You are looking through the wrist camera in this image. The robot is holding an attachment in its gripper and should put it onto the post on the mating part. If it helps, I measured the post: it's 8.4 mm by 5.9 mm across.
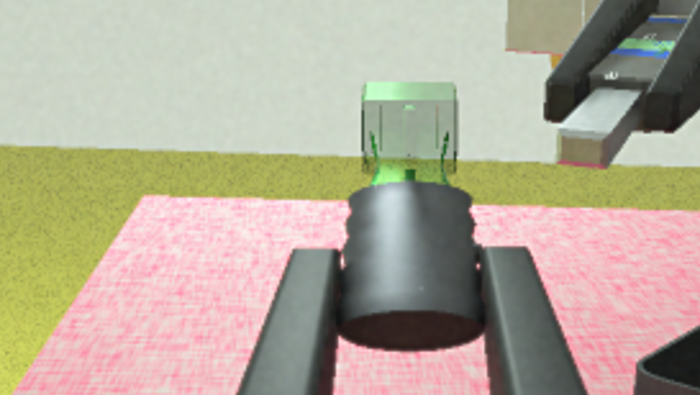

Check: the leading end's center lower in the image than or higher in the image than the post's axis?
higher
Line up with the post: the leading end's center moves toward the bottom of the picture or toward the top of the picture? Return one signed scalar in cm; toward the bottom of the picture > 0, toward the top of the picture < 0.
0.37
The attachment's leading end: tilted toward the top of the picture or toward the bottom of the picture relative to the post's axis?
up
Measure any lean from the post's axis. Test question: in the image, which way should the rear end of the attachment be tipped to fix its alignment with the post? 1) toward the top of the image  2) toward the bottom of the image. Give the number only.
1
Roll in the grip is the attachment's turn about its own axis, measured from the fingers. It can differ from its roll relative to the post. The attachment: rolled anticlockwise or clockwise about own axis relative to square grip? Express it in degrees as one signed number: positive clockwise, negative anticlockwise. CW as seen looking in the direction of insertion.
0
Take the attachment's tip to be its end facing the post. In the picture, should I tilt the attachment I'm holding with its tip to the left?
No
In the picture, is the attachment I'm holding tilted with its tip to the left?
Yes
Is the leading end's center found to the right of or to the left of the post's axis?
left
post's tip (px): [581, 150]
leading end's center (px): [409, 118]
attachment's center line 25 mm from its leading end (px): [409, 178]
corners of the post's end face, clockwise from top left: [562, 136], [602, 140], [600, 164], [560, 160]
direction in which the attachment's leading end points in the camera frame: [-0.01, -0.49, 0.87]
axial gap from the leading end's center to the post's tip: 0.31 cm
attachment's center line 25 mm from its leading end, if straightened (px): [350, 155]
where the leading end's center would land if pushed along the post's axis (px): [415, 114]
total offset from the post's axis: 2.78 cm
